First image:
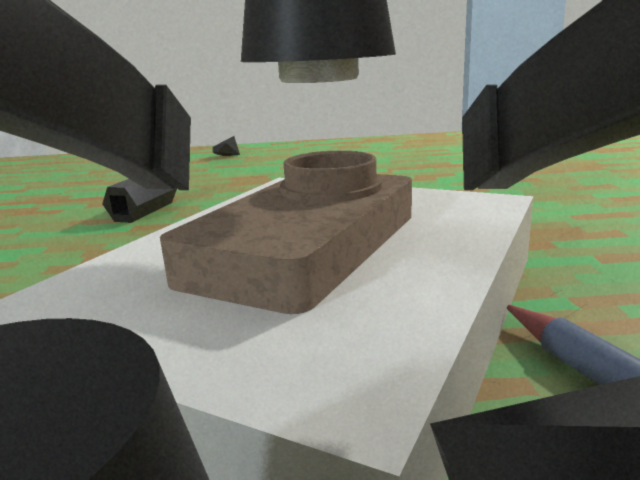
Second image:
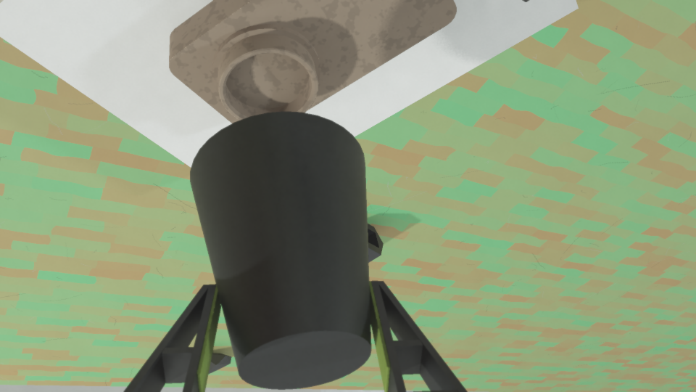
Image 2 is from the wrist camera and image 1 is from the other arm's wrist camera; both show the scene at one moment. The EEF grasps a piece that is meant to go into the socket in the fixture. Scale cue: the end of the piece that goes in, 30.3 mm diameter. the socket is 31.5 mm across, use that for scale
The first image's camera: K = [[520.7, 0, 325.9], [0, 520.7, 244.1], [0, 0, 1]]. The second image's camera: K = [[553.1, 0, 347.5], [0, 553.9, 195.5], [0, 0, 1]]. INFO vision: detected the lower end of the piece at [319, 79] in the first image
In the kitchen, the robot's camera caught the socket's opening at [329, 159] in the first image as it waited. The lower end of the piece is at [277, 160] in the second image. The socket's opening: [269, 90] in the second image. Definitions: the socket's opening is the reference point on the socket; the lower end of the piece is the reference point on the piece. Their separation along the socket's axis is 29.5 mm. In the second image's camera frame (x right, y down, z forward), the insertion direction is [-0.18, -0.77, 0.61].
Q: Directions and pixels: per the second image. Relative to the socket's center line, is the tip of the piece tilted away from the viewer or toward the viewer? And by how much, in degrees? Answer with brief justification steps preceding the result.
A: If it were straight, the piece would be seen about 47° from end-on
It's seen about 47° from end-on
Its tail end leans 47 - 47 = 0°
Final answer: 0°
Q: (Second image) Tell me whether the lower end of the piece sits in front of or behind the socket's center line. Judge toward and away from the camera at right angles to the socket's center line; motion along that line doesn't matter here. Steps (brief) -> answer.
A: The second image: tip at [277, 160], socket at [269, 90]
The first image: tip at [319, 79], socket at [329, 159]
Let g be the gap along the axis, d the offset away from the second image's camera, and s the offset to the right in the second image
s ≈ -0.5 mm
In the second image it looks 23.5 mm out along the axis: 0.64 g + 0.77 d = 23.5
In the first image it looks 30.0 mm out along the axis: 0.98 g + 0.17 d - 0.1 s = 30.0
Solving: g = 29.5 mm, d = 6.0 mm
Final answer: Behind
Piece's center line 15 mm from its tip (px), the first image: [317, 37]
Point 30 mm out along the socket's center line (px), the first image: [325, 78]
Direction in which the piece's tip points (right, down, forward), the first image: [0.05, 0.93, 0.36]
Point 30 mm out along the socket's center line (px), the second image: [277, 149]
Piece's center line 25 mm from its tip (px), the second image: [285, 217]
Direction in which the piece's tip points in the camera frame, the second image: [-0.18, -0.76, 0.62]
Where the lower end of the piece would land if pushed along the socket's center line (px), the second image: [269, 103]
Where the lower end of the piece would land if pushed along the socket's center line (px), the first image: [323, 156]
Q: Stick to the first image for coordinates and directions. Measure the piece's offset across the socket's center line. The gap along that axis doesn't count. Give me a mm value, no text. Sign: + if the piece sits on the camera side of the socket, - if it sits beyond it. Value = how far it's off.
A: -5.3
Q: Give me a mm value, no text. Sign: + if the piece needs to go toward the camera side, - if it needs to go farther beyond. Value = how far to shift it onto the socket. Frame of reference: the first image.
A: 5.3
